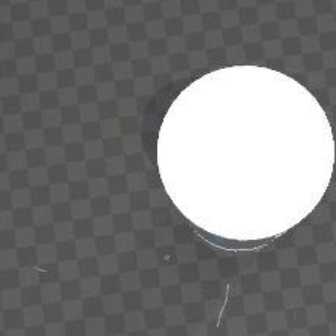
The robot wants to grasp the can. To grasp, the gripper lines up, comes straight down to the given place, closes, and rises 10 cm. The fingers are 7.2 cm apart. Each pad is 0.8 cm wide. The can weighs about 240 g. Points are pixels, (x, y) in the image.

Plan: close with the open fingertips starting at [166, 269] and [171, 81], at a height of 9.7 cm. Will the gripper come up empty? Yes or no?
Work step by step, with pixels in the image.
Way in: clear.
The fingers overlap it by 3.7 cm from their tips.
They only catch its edge, so the first finger pushes it aside.
Answer: Yes
